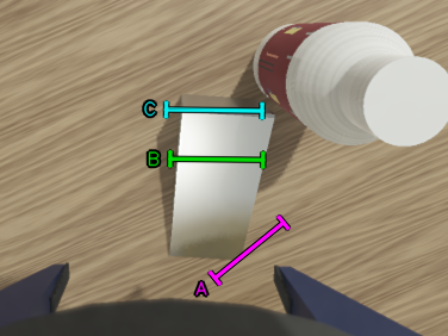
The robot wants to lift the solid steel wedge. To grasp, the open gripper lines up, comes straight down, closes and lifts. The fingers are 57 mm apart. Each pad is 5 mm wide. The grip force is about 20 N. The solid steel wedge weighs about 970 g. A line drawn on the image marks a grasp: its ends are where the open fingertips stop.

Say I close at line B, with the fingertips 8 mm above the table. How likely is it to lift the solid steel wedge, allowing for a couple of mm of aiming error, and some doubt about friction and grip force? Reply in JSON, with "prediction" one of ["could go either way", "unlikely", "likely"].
{"prediction": "likely"}
